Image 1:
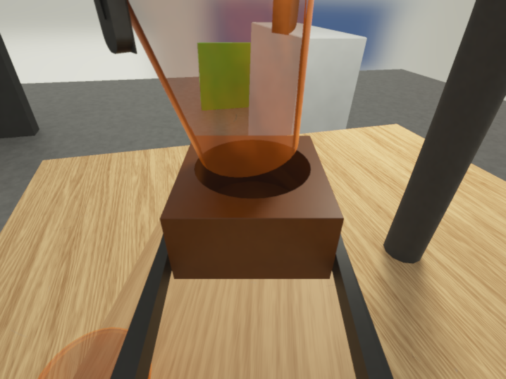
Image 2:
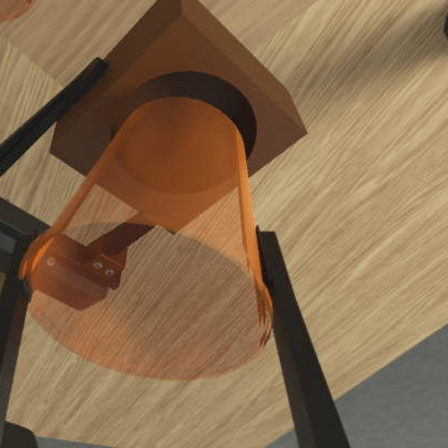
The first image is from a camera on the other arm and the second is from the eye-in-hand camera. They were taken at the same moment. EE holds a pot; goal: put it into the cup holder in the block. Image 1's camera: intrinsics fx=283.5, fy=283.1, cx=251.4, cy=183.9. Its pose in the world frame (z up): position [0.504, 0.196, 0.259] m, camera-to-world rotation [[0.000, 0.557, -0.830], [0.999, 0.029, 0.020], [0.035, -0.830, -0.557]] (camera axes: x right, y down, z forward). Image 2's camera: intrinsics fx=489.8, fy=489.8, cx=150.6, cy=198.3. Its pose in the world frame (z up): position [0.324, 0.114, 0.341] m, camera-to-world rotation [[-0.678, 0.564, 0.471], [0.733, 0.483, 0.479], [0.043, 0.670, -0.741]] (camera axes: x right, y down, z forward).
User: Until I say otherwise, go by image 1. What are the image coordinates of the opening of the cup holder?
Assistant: (252, 164)

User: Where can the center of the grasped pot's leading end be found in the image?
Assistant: (248, 144)

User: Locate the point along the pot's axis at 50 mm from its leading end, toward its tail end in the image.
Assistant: (224, 18)

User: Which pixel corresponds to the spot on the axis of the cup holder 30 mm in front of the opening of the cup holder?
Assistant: (252, 100)

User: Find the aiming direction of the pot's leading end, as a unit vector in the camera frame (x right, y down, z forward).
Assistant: [0.14, 0.73, 0.67]

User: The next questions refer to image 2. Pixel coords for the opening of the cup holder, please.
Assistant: (183, 138)

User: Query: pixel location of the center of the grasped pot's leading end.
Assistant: (180, 152)

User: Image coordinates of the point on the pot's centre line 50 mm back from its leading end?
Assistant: (154, 258)

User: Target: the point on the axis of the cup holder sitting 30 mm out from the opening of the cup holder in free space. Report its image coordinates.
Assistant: (189, 190)

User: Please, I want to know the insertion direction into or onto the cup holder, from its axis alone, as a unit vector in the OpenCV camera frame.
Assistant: [-0.02, -0.65, 0.76]

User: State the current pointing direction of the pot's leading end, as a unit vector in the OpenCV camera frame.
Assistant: [0.19, -0.65, 0.74]

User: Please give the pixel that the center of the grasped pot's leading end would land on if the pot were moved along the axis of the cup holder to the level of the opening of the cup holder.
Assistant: (178, 136)

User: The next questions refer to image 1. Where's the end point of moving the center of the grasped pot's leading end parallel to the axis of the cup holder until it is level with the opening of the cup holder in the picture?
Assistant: (248, 164)

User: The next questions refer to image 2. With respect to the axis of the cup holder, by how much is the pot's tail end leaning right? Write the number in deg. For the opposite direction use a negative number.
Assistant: -12

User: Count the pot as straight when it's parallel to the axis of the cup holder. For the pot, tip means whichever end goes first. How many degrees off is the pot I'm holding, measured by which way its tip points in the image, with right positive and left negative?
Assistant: 12°

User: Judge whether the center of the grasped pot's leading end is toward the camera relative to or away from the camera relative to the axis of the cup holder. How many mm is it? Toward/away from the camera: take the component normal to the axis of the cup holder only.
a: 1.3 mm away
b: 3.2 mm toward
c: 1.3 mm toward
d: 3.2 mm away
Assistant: c

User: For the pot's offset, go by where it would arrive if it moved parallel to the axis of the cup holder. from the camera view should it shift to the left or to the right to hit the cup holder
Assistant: to the right

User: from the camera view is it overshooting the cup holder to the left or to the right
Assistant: to the left
